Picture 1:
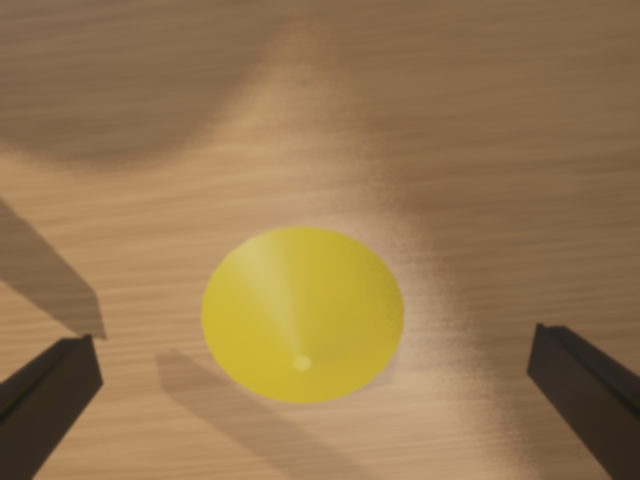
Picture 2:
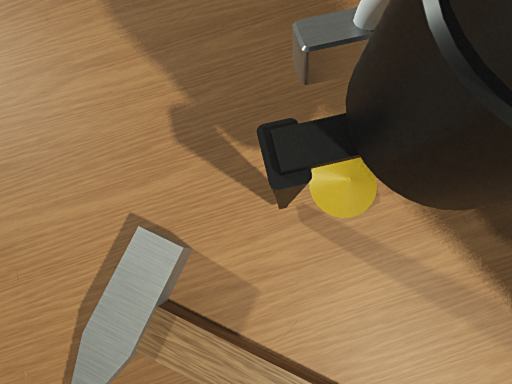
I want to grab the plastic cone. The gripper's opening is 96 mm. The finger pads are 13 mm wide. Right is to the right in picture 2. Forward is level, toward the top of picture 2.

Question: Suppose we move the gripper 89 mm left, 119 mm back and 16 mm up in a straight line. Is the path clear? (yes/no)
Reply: no
